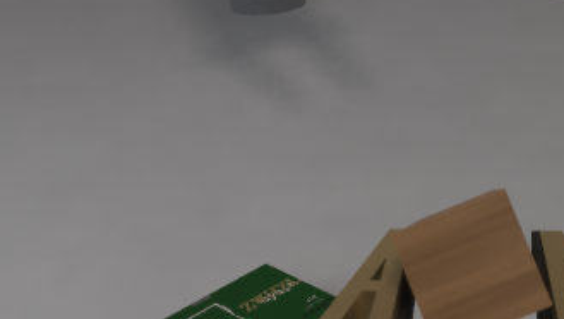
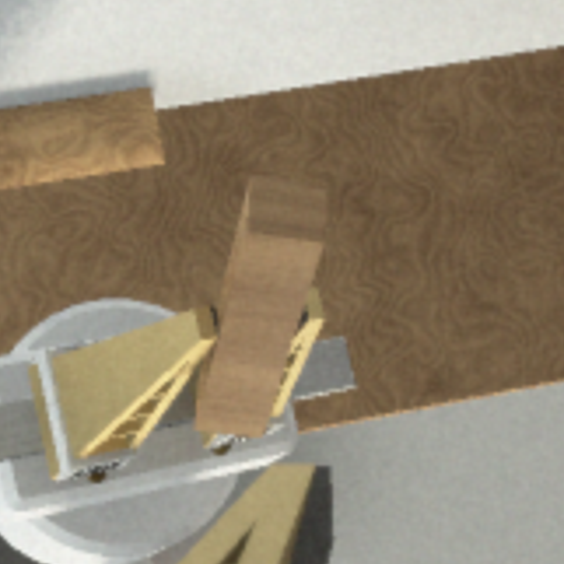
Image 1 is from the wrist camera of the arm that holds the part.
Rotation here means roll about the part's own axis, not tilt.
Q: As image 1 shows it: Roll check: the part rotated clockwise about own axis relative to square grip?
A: No
